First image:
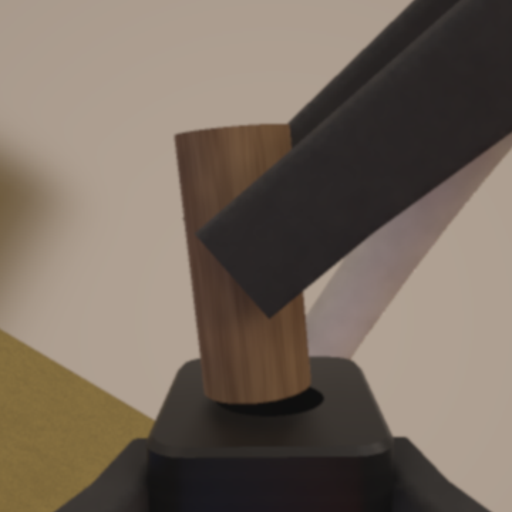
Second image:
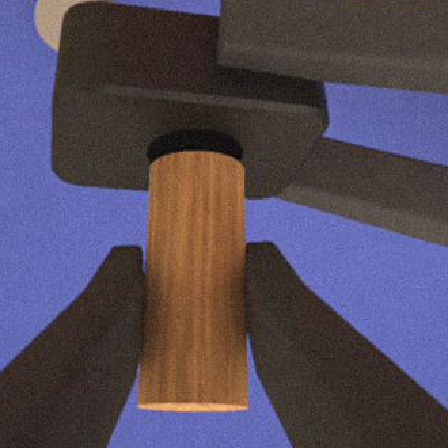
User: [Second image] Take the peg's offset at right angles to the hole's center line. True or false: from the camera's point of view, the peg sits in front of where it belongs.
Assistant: False
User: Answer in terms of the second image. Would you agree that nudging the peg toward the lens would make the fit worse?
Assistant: No
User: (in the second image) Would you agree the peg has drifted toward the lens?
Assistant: No
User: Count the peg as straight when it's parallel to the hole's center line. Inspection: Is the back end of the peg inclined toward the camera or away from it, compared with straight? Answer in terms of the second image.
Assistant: The back end is inclined 5° away from the camera.
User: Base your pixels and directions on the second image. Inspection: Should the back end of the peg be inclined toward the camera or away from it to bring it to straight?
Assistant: The back end should be inclined 5° toward the camera.
